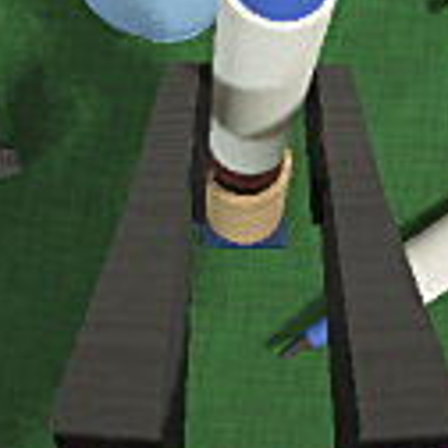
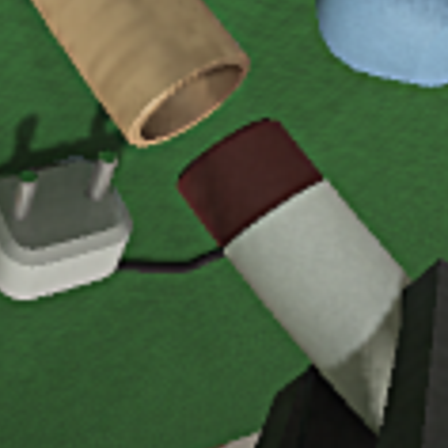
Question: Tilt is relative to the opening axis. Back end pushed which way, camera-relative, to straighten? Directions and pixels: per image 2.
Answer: Toward the camera.
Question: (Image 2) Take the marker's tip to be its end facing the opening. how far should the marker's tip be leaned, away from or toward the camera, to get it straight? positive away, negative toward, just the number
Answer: +2°
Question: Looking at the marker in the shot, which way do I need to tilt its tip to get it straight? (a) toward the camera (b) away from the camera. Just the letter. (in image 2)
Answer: b
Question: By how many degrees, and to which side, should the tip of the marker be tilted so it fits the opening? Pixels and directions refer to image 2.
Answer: 2° to the left
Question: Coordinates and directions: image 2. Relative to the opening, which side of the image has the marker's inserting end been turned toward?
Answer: Right
